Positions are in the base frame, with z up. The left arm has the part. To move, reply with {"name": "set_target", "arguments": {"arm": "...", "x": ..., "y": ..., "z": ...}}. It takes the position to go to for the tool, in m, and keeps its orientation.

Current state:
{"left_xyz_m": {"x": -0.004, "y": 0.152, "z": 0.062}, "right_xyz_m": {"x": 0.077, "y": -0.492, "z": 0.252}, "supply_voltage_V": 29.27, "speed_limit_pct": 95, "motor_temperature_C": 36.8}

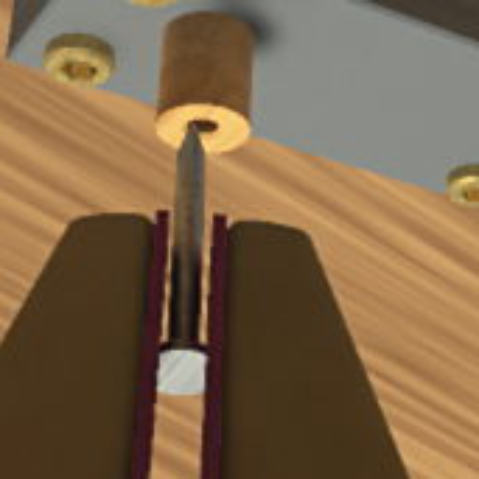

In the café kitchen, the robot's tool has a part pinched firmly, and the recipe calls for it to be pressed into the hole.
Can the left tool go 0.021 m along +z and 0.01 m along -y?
{"name": "set_target", "arguments": {"arm": "left", "x": -0.004, "y": 0.142, "z": 0.083}}
